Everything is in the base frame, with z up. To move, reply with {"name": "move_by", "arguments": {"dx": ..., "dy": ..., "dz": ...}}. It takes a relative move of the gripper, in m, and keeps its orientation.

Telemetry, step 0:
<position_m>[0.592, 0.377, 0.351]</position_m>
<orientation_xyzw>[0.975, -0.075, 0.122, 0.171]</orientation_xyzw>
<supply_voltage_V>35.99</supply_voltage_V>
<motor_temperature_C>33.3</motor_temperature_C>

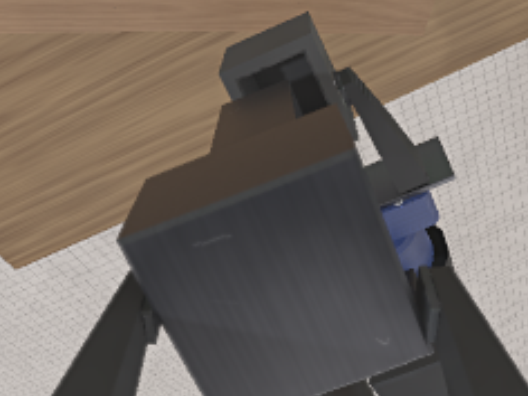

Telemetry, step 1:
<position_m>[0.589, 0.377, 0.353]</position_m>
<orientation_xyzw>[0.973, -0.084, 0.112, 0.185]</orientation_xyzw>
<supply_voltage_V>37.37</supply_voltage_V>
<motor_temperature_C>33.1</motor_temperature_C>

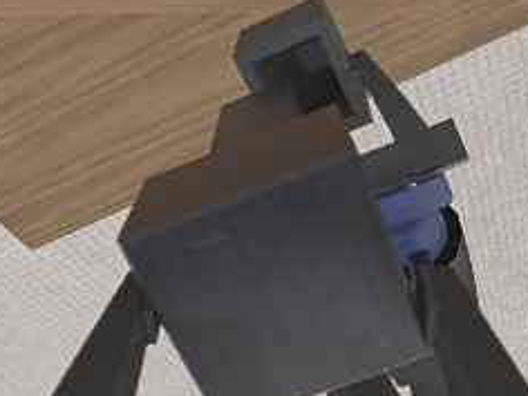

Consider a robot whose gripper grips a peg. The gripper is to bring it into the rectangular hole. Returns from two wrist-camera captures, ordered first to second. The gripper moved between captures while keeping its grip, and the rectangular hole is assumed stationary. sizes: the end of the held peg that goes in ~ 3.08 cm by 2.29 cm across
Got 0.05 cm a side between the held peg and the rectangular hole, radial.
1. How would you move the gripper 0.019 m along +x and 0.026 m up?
{"name": "move_by", "arguments": {"dx": 0.019, "dy": 0.000, "dz": 0.026}}
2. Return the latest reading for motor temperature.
33.1 C
